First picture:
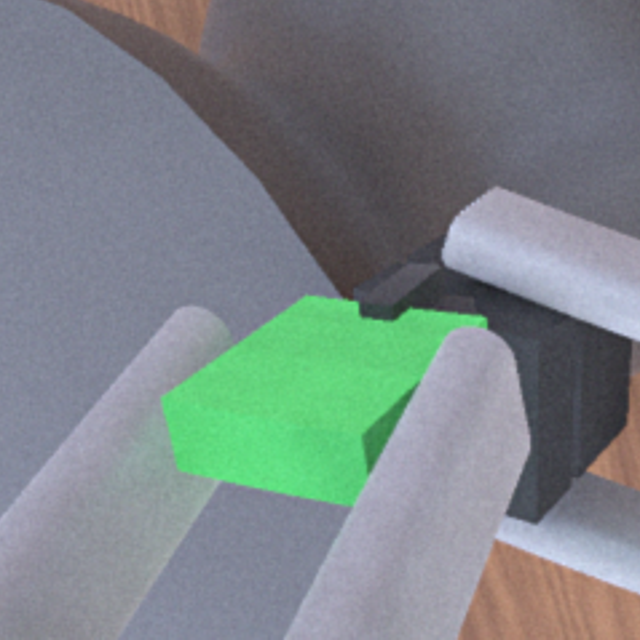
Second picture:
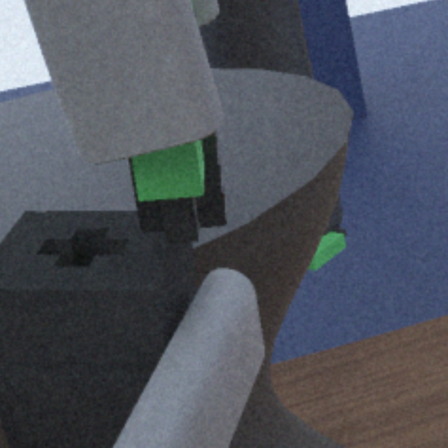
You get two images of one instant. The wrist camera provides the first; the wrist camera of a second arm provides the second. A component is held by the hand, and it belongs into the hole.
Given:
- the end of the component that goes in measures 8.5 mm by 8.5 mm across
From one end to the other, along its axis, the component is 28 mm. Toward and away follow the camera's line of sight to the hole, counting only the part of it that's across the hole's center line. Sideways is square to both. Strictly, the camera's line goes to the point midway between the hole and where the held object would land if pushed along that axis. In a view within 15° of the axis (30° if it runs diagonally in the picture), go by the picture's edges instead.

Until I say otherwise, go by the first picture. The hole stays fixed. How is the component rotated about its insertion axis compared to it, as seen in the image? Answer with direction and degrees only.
counterclockwise 7 degrees
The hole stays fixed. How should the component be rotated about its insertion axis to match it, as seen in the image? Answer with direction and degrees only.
clockwise 7 degrees
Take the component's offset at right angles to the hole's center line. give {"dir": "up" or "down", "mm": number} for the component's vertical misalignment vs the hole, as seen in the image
{"dir": "up", "mm": 7.5}
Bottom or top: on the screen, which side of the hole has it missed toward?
top
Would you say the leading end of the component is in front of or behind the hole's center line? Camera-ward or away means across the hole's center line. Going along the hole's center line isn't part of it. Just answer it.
in front
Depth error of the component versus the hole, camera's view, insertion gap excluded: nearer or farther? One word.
nearer
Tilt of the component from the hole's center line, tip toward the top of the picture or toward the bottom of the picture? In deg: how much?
up, 4 degrees
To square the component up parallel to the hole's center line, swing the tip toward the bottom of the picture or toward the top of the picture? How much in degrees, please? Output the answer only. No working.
down, 4 degrees
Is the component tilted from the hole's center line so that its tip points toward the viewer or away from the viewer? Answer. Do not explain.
away
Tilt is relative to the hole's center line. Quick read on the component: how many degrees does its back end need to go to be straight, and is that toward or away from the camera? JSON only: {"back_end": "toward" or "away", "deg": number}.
{"back_end": "away", "deg": 3}
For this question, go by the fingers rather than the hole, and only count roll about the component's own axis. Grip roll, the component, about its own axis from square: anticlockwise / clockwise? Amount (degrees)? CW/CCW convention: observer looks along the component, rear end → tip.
clockwise, 1 degree
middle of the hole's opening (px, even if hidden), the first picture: (442, 408)
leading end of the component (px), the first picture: (432, 309)
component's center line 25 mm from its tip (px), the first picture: (286, 434)
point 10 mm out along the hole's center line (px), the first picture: (386, 454)
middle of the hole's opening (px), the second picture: (82, 247)
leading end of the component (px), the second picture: (184, 222)
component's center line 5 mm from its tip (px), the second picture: (177, 176)
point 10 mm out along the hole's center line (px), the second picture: (67, 153)
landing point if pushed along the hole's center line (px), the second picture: (188, 248)
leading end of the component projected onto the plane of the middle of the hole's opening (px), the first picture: (448, 298)
